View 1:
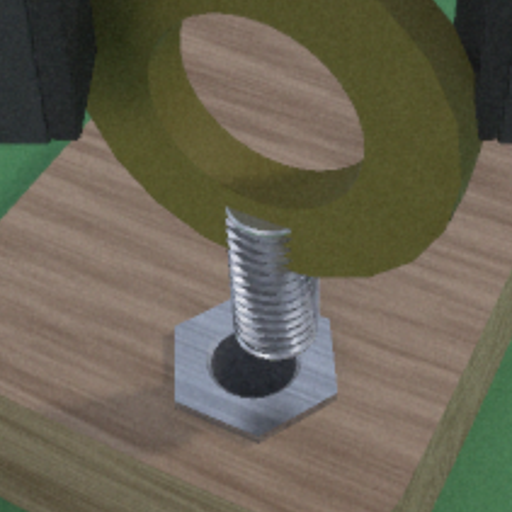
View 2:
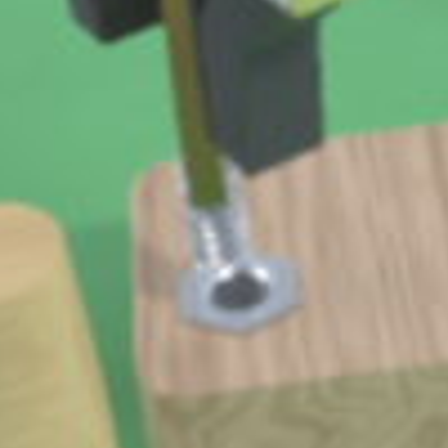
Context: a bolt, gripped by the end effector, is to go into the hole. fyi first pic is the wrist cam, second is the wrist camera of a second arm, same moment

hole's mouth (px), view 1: (253, 359)
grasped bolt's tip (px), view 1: (276, 328)
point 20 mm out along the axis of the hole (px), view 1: (248, 222)
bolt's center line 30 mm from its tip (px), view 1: (266, 74)
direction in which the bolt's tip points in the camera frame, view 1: [0.03, 0.73, 0.68]
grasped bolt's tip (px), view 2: (220, 254)
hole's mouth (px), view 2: (238, 288)
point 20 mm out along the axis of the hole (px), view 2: (221, 171)
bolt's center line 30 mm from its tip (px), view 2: (192, 65)
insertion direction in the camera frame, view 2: [0.11, 0.88, 0.47]
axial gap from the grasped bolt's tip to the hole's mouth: 8.9 mm
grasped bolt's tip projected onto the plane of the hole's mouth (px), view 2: (228, 306)
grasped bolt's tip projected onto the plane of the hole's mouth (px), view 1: (276, 383)
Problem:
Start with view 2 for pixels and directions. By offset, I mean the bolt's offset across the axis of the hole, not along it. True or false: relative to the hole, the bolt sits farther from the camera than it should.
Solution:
False
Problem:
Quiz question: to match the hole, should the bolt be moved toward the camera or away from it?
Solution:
Away from it
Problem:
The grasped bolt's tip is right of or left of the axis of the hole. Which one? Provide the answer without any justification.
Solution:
left
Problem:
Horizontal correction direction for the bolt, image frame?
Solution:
right
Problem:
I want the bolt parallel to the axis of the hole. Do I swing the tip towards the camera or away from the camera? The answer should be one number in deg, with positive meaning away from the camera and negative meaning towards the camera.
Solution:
1
